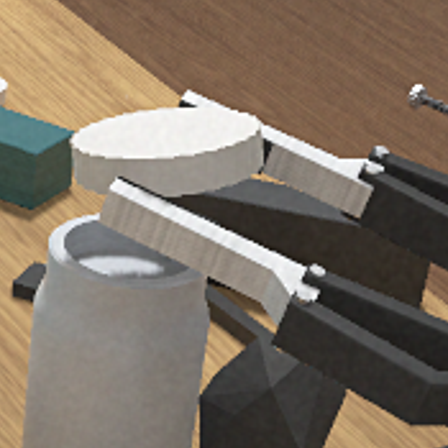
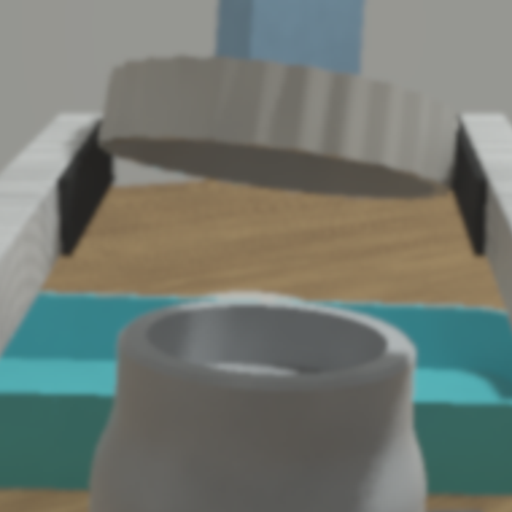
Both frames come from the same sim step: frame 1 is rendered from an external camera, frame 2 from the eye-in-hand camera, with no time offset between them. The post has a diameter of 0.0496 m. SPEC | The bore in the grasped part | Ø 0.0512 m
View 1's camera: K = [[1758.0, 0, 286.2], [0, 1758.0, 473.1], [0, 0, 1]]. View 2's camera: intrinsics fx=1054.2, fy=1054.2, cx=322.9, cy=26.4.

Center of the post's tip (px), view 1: [129, 248]
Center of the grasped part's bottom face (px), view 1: [169, 169]
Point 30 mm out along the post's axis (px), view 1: [140, 157]
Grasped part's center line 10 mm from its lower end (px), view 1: [166, 136]
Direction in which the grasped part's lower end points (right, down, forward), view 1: [0.07, 0.90, 0.44]
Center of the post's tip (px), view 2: [268, 335]
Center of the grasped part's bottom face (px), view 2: [275, 171]
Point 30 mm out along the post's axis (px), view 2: [278, 157]
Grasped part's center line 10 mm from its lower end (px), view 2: [283, 110]
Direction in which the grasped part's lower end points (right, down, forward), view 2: [-0.12, 0.96, -0.26]
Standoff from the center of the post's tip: 28.7 mm
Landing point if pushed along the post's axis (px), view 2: [264, 352]
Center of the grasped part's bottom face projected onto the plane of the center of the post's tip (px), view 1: [158, 255]

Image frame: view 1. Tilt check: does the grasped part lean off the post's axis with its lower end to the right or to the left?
Right

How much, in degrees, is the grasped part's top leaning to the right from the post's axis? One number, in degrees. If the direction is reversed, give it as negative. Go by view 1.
-13

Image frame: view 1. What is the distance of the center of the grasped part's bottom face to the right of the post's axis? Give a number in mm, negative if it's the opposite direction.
9.1

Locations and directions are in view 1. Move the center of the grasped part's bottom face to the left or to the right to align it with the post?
Left

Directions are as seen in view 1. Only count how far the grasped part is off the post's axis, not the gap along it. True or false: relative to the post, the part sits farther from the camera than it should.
False

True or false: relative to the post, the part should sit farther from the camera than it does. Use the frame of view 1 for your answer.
True

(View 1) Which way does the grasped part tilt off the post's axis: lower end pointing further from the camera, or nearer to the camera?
Nearer

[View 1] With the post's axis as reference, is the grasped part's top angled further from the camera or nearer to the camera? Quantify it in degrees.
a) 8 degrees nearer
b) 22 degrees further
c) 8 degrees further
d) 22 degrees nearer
c

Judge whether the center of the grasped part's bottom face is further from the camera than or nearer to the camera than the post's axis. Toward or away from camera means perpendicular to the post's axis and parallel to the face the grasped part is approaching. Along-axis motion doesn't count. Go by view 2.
Nearer

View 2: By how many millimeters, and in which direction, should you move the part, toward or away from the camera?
9.5 mm away from the camera
